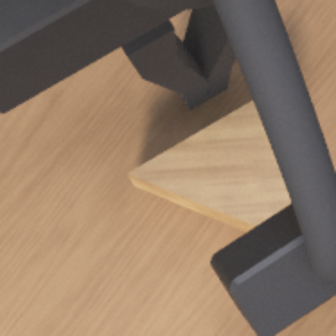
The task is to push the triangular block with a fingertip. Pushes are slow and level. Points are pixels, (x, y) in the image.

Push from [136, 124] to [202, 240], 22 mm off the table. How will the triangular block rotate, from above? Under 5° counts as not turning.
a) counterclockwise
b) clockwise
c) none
a
